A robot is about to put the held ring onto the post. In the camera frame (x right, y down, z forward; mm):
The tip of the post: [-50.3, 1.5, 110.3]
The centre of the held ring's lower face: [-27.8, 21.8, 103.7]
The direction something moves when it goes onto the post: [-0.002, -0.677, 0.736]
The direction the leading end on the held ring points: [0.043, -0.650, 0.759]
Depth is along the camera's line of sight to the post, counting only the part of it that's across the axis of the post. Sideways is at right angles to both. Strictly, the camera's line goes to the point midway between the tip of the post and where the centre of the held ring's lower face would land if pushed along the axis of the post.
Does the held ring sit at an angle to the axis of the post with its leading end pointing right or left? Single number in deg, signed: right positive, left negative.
3
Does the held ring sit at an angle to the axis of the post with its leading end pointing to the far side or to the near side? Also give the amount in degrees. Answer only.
Far side, 1°
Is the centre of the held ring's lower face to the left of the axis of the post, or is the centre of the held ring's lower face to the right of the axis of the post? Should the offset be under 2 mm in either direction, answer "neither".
Right
